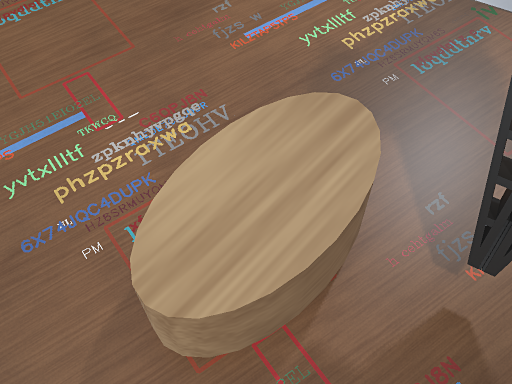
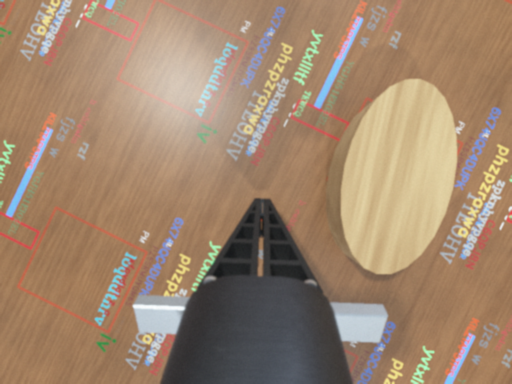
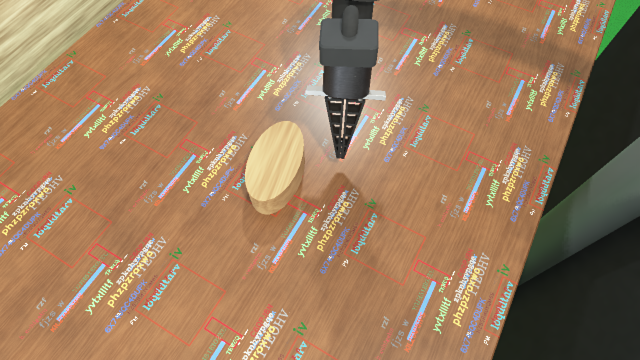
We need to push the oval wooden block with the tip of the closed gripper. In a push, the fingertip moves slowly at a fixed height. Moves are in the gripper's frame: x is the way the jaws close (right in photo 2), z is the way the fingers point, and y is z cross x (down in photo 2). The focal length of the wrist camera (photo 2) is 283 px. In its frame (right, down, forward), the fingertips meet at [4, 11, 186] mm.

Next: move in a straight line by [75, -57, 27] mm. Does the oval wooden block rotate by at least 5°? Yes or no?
Yes
